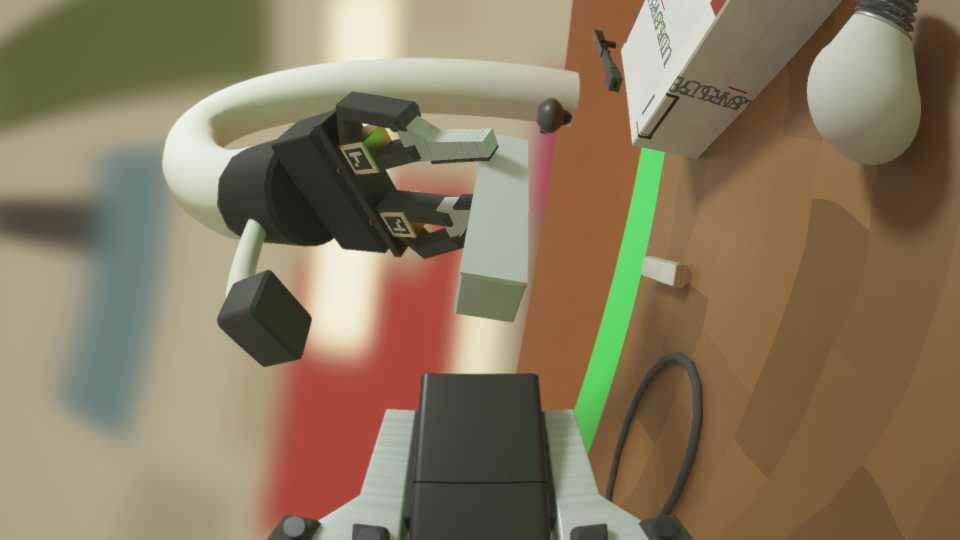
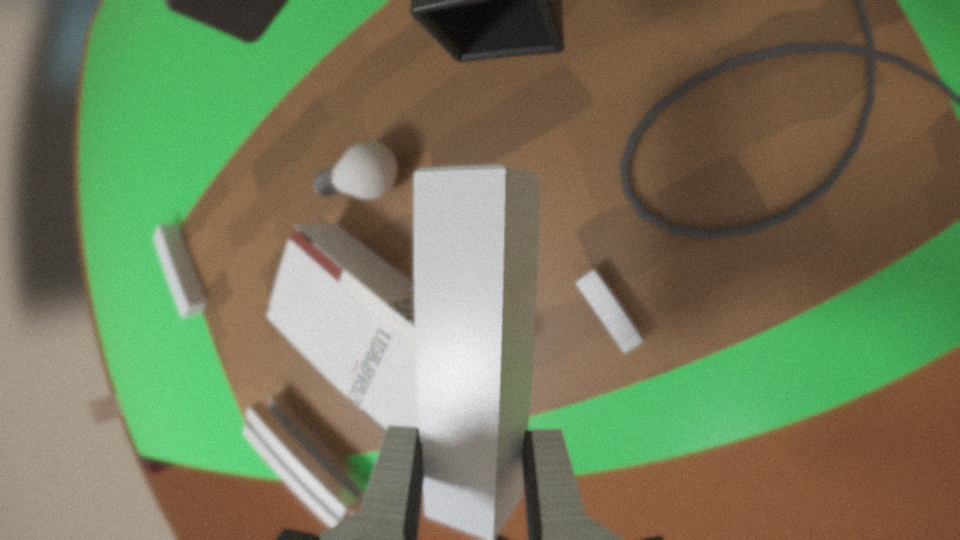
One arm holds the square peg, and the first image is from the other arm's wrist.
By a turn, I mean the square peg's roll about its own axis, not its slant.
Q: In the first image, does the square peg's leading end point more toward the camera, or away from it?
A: toward

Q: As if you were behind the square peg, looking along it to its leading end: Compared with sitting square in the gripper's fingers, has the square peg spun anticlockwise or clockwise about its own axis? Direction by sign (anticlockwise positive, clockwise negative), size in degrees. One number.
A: 26.9
